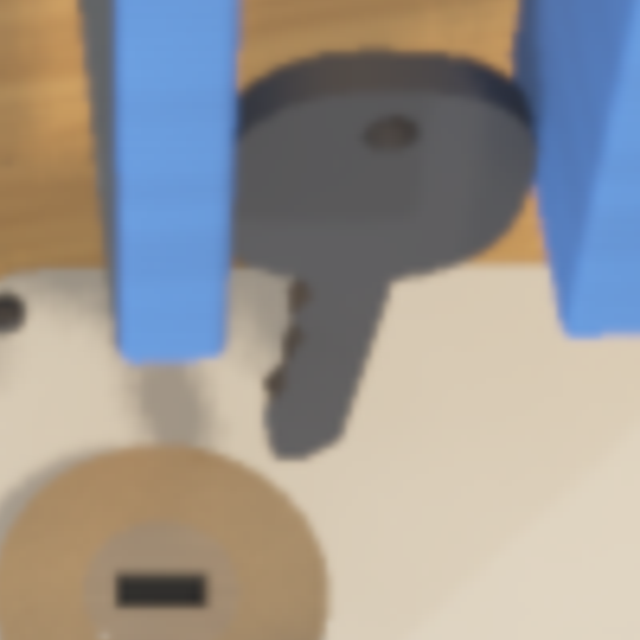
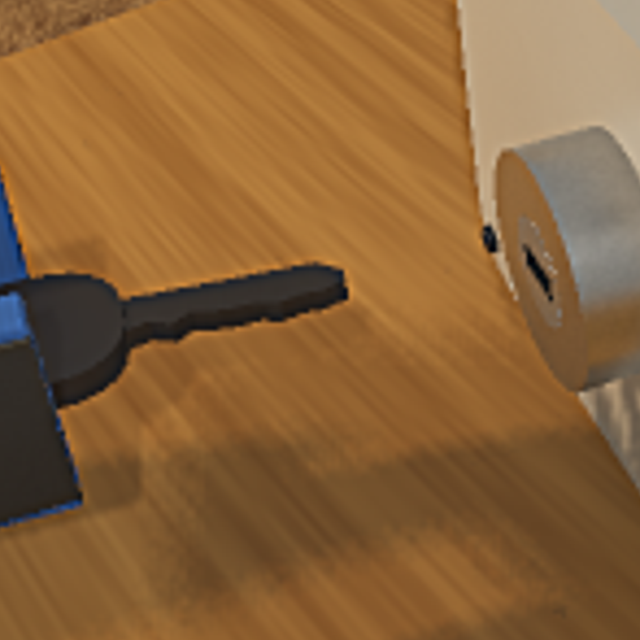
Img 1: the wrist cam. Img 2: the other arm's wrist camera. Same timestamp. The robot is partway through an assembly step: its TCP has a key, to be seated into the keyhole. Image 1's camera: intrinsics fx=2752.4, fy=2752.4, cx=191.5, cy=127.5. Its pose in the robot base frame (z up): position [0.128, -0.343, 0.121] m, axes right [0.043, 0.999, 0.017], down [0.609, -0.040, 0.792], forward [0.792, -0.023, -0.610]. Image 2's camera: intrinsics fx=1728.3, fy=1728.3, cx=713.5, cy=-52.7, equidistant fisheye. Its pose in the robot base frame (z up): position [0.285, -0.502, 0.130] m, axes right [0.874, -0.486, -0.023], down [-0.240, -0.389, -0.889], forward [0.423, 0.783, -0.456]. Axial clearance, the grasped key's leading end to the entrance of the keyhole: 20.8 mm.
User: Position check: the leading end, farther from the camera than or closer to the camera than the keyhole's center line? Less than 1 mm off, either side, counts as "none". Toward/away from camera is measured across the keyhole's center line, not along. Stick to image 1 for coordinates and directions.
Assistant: Farther
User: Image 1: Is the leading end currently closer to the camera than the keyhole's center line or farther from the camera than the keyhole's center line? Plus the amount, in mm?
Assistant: 2.6 mm farther
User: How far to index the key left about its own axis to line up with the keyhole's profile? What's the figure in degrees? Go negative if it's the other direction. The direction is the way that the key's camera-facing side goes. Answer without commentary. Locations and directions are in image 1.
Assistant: +3.2
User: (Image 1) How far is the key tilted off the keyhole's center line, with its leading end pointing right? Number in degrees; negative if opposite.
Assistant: -6.6
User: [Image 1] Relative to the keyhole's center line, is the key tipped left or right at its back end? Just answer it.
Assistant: Right
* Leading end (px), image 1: (287, 446)
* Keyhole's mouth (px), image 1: (161, 590)
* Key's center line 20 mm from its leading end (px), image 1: (328, 310)
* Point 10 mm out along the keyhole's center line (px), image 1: (161, 533)
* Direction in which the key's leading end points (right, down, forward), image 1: [-0.13, 0.61, 0.79]
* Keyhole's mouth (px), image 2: (538, 272)
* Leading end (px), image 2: (345, 283)
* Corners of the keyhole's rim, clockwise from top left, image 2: (524, 240), (550, 280), (552, 303), (527, 264)
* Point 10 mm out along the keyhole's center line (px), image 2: (457, 295)
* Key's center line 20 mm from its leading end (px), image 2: (180, 315)
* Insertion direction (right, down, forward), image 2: [0.90, -0.22, 0.38]
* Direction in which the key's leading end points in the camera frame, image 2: [0.94, -0.17, 0.28]
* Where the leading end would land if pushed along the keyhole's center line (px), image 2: (509, 238)
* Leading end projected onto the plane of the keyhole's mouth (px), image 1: (278, 569)
